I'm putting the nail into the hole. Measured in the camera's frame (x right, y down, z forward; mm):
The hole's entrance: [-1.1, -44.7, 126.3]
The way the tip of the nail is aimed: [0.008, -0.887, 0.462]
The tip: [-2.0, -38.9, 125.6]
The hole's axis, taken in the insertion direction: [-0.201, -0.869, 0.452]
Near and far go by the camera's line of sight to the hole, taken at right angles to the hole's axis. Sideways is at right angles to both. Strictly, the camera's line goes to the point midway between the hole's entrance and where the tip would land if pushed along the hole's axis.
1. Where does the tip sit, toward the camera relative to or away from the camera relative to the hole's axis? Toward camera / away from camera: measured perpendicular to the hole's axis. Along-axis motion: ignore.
away
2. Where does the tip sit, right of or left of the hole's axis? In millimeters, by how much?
left, 2.4 mm
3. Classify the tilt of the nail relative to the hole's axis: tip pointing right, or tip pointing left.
right
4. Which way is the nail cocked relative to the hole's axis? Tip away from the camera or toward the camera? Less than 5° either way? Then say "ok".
ok
